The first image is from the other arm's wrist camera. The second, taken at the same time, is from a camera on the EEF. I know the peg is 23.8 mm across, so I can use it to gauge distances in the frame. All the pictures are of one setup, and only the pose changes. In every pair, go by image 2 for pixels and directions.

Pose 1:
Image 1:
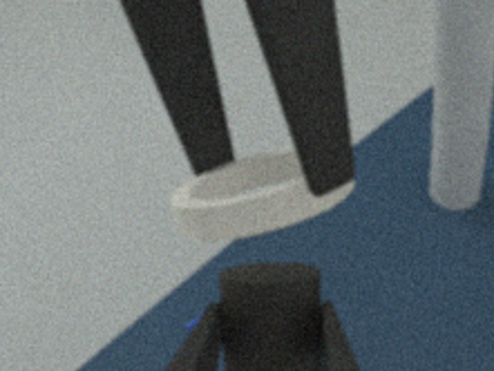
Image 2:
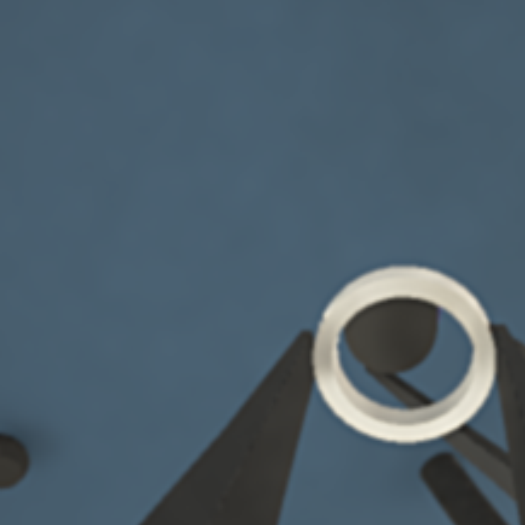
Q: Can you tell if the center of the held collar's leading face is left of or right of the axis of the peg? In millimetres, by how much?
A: right, 4.6 mm

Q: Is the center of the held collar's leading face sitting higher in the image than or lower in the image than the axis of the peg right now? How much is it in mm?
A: lower, 3.5 mm

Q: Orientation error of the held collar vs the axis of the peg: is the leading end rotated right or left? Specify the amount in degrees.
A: left, 1.0°

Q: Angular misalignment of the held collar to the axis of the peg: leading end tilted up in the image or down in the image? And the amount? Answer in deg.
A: up, 17.1°

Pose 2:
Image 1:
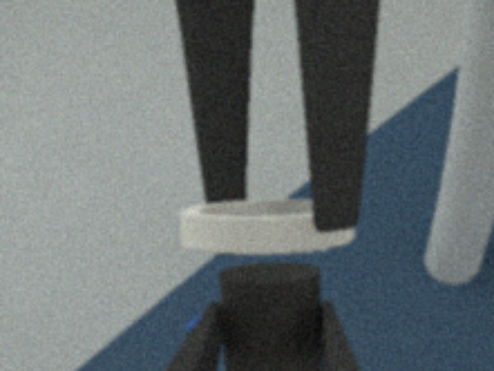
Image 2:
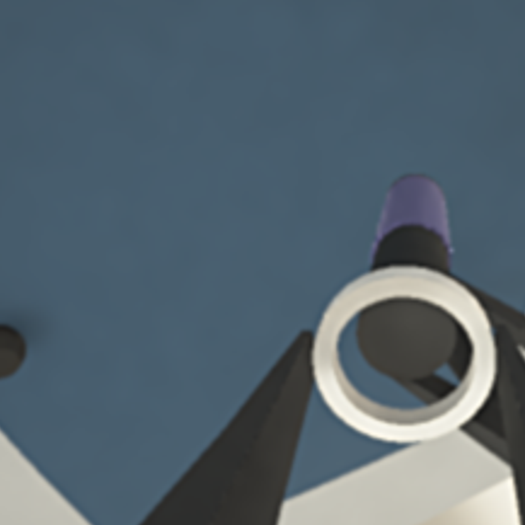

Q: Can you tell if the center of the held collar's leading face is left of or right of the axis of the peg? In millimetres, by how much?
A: 0.0 mm

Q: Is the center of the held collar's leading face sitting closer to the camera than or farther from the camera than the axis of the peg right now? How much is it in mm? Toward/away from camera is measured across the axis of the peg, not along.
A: farther, 0.2 mm

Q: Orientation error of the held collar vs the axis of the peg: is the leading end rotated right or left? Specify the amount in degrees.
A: left, 0.1°

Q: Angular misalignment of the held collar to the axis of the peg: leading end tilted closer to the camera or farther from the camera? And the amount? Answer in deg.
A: 0.0°
